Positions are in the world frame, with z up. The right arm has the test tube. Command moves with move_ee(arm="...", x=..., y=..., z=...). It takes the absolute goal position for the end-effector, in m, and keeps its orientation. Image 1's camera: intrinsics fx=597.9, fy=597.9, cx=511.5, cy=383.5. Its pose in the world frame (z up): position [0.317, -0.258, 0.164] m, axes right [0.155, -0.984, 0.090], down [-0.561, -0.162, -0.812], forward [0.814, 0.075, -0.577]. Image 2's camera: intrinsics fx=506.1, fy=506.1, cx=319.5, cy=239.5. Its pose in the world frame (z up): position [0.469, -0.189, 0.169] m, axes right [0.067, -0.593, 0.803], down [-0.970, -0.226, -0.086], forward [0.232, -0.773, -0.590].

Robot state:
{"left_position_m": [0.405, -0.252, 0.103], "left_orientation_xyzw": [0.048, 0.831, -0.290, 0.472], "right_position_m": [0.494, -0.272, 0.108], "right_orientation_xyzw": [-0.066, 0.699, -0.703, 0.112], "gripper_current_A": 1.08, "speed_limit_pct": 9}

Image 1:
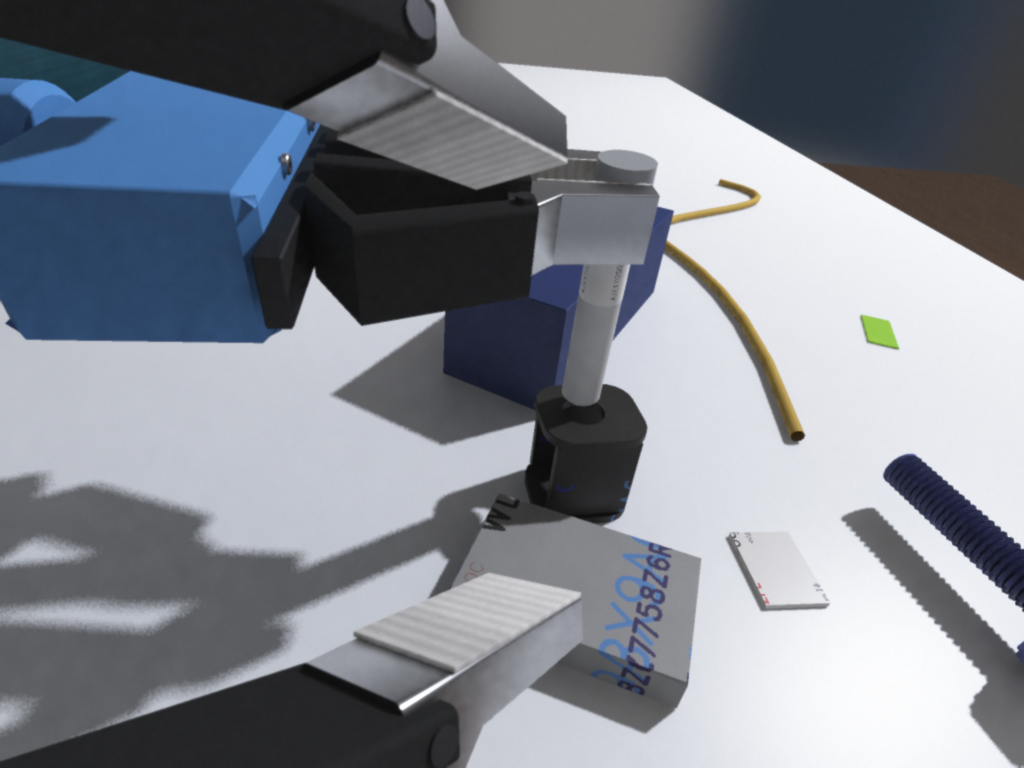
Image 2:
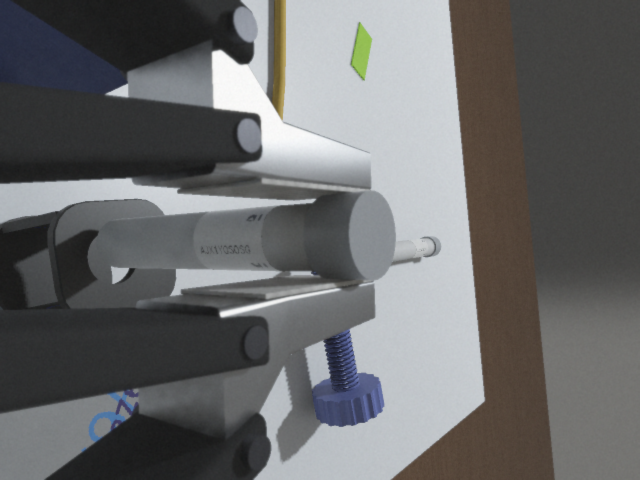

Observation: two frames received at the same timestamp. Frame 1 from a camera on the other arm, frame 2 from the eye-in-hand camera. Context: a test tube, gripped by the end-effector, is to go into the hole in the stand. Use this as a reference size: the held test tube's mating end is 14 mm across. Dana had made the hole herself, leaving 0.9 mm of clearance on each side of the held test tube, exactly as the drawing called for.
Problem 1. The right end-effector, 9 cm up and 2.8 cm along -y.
move_ee(arm="right", x=0.494, y=-0.300, z=0.198)

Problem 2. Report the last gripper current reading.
1.08 A
